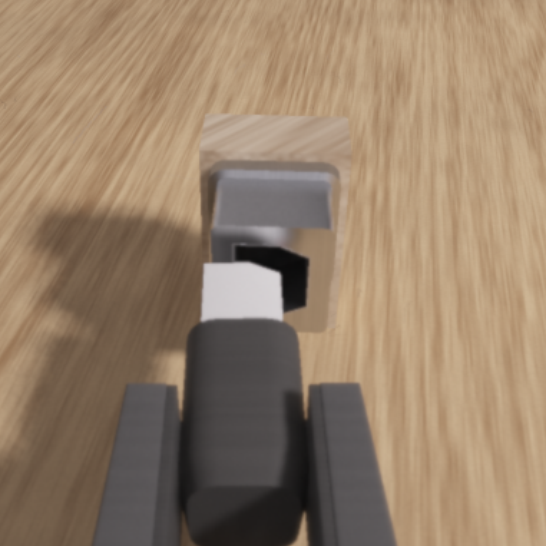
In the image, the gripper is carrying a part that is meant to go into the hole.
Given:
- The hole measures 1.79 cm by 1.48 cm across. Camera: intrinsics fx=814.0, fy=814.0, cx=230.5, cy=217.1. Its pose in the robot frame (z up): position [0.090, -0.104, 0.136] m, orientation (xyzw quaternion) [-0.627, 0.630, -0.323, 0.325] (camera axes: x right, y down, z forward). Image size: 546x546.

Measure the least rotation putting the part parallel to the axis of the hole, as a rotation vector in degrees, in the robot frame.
[0, 2, -3]
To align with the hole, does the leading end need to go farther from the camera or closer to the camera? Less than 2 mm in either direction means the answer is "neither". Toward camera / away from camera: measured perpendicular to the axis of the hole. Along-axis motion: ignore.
neither
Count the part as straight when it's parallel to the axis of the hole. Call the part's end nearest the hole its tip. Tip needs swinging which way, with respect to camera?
Away from the camera.
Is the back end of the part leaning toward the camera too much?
No
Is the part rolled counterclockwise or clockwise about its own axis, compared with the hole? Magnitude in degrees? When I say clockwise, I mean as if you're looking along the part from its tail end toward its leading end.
0°
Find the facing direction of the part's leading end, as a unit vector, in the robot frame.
[1.00, -0.01, 0.03]
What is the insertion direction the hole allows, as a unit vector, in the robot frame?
[1.00, -0.06, 0.00]
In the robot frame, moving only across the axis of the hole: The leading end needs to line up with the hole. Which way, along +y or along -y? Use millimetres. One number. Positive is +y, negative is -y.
-5.5
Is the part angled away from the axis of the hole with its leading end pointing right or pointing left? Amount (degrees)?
3° left
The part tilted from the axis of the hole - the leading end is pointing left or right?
Left
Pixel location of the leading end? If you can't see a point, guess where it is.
(242, 296)
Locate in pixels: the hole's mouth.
(271, 281)
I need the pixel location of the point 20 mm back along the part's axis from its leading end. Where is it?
(242, 373)
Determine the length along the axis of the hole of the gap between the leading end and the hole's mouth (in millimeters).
4.8
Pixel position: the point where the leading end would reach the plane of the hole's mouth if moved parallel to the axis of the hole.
(243, 280)
